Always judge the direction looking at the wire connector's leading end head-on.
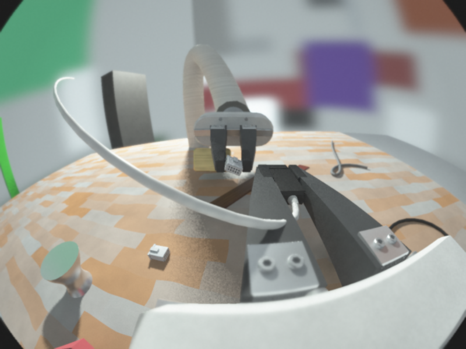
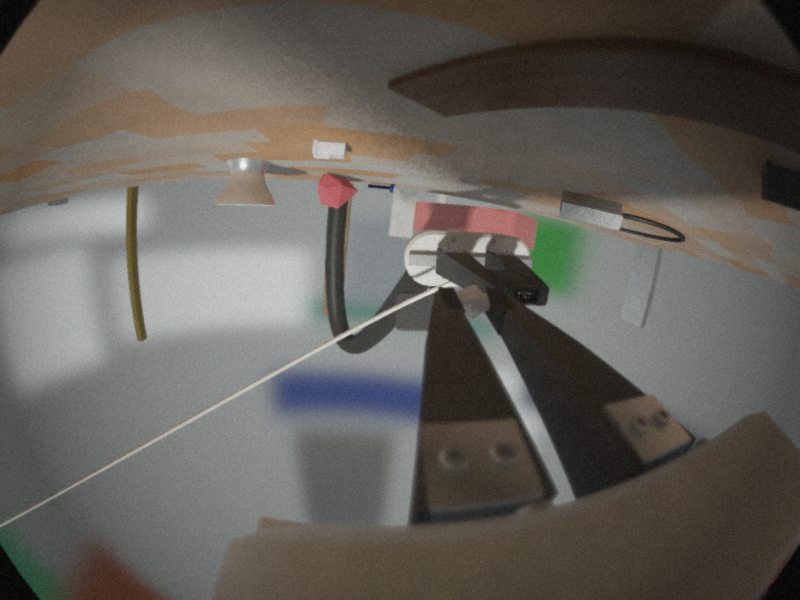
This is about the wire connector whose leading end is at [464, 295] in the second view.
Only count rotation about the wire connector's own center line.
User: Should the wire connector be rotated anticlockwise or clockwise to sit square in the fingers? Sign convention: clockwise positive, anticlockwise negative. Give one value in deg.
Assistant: -23
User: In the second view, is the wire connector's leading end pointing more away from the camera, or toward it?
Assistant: Away
